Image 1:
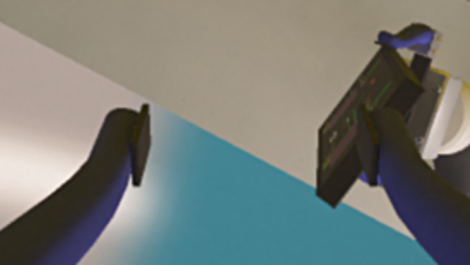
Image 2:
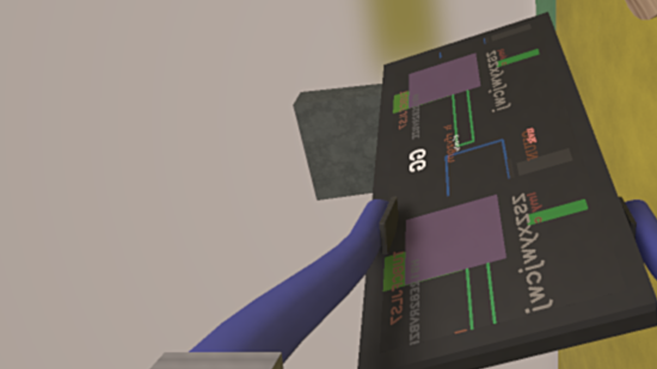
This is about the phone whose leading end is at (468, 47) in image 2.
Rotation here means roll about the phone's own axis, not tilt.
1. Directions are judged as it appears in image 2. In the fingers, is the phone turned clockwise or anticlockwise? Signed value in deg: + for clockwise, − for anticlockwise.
-16
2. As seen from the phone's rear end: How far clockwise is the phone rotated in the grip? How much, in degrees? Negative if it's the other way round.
-16
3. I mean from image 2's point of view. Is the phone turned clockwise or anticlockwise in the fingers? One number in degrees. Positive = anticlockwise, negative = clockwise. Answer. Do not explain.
16
